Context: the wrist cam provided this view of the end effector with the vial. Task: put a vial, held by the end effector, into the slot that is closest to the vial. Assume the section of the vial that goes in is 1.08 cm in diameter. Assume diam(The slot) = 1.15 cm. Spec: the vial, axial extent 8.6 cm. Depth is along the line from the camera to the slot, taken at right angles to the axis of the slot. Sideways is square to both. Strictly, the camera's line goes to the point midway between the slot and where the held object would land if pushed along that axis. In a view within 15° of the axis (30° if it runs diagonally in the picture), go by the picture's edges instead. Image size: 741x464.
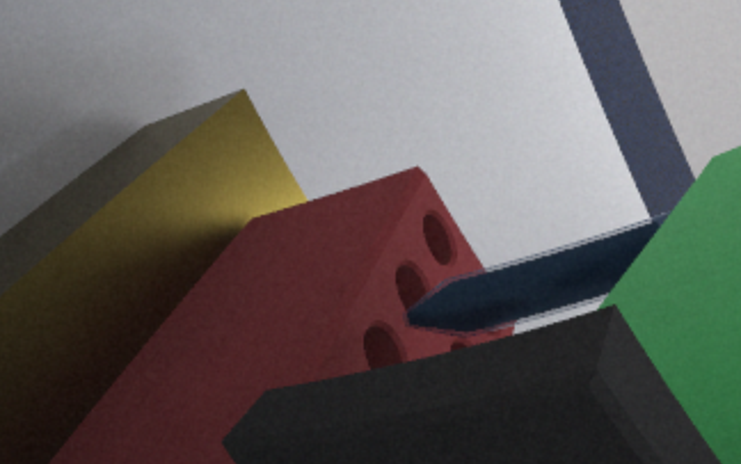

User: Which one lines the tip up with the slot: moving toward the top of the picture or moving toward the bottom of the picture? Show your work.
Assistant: Tip at [406, 320], slot at [387, 355]
Gap along the axis ≈ 5.0 mm
Pushed straight in, it lands at [382, 325]
Its miss has a component of 30.4 px toward the top of the picture
Scale that way ≈ 5.68 px/mm
Offset = 30.4 / 5.68 = 5.4 mm
Answer: down
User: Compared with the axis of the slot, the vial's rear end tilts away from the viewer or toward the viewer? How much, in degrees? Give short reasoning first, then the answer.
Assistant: Tip at [406, 320]
30 mm back along its center line: [566, 277]
If it were straight, that would be at [558, 277]
The difference has a component of 9.0 px away from the viewer
At about 2.12 px/mm, that's 9.0 / 2.12 = 4.2 mm
Its rear end leans asin(4.2 / 30) = 8° that way, so its tip points toward the viewer
Answer: away, 8 deg
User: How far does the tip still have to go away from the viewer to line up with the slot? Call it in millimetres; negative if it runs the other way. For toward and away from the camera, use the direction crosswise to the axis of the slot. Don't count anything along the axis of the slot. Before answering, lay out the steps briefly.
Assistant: Tip at [406, 320], slot at [387, 355]
Gap along the axis ≈ 5.0 mm
Pushed straight in, it lands at [382, 325]
Its miss has a component of 5.5 px away from the viewer
Scale that way ≈ 3.01 px/mm
Offset = 5.5 / 3.01 = 1.8 mm
Answer: -1.8
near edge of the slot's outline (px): [369, 360]
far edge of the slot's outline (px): [403, 351]
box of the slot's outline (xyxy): [367, 324, 406, 387]
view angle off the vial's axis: 67 deg
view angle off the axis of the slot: 57 deg
